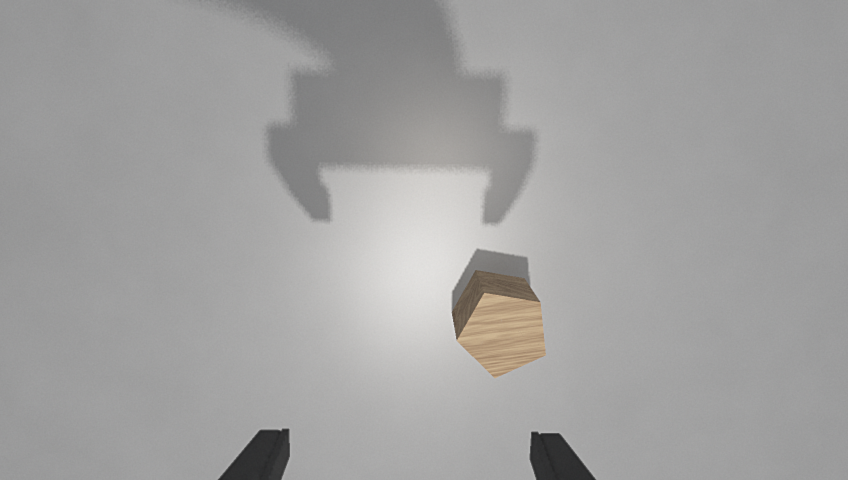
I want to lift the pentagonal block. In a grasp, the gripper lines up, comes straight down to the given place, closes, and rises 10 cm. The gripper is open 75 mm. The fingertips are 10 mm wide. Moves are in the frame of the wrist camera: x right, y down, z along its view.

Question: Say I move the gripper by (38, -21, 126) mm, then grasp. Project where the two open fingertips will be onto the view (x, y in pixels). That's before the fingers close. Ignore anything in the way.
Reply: (416, 319) and (557, 321)

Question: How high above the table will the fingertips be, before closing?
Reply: 26 mm

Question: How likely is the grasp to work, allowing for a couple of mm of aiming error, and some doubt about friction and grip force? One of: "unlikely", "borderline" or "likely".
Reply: likely

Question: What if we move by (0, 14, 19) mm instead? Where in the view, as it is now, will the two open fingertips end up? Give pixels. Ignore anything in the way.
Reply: (303, 462) and (519, 465)

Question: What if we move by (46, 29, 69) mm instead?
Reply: (433, 452) and (606, 454)
